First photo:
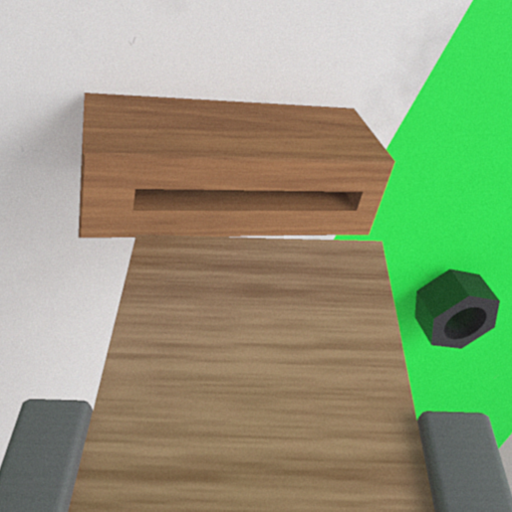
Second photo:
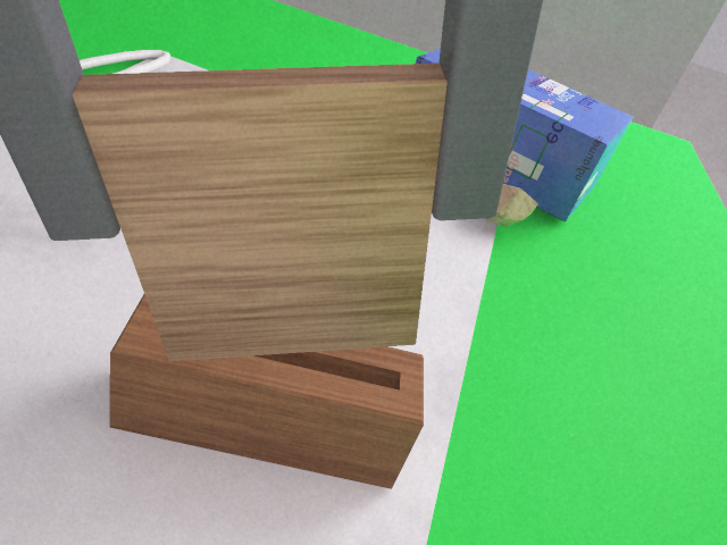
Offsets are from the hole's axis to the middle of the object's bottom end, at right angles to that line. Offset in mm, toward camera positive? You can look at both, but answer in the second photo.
5 mm
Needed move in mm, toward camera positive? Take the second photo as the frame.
-5 mm
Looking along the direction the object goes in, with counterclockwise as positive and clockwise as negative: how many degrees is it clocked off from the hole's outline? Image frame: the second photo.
10.8°
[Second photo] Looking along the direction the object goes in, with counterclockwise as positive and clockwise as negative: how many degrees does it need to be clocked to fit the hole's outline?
-10.8°
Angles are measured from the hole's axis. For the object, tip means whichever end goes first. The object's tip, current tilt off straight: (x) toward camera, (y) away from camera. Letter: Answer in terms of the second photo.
y
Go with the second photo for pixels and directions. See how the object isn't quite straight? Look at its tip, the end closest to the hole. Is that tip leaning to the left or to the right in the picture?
Right
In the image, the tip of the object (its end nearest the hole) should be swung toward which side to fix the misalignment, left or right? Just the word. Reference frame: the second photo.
left
